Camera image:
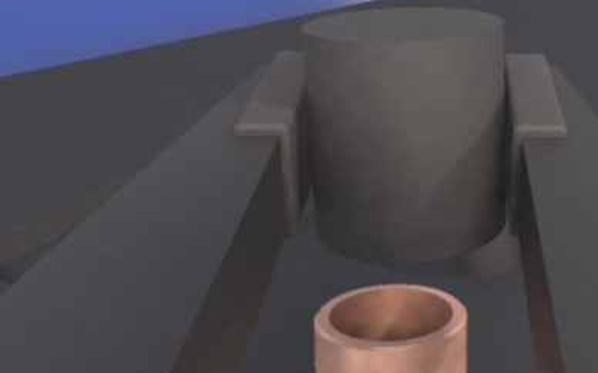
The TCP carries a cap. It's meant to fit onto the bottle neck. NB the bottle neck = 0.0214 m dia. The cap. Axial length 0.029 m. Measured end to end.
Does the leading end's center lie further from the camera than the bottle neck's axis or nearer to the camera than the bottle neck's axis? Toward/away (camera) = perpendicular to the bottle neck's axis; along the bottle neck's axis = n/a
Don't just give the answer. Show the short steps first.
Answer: Leading end at (412,222), bottle neck at (391,313)
Gap along the axis ≈ 12.7 mm
Pushed straight on, it lands at (412,307)
Its miss has a component of 4.7 px further from the camera
Scale that way ≈ 2.96 px/mm
Offset = 4.7 / 2.96 = 1.6 mm
Answer: Further

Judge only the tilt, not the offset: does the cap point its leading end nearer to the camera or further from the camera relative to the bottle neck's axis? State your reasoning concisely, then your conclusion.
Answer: Leading end at (412,222)
20 mm back along its center line: (406,86)
If it were straight, that would be at (411,83)
The difference has a component of 1.9 px nearer to the camera
At about 1.16 px/mm, that's 1.9 / 1.16 = 1.6 mm
Its rear end leans asin(1.6 / 20) = 5° that way, so its leading end points further from the camera
Answer: Further

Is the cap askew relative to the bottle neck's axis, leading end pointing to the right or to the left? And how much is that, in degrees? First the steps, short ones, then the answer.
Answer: Leading end at (412,222)
20 mm back along its center line: (406,86)
If it were straight, that would be at (411,83)
The difference has a component of 4.9 px to the left
At about 7.32 px/mm, that's 4.9 / 7.32 = 0.7 mm
Its rear end leans asin(0.7 / 20) = 2° that way, so its leading end points to the right
Answer: Right, 2 deg

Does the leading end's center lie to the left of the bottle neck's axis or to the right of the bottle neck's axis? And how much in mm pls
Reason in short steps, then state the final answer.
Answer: Leading end at (412,222), bottle neck at (391,313)
Gap along the axis ≈ 12.7 mm
Pushed straight on, it lands at (412,307)
Its miss has a component of 21.1 px to the right
Scale that way ≈ 7.03 px/mm
Offset = 21.1 / 7.03 = 3.0 mm
Answer: Right, 3.0 mm

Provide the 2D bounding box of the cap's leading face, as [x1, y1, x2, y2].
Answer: [316, 188, 505, 265]

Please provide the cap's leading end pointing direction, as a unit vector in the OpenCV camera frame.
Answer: [0.01, 0.97, 0.24]
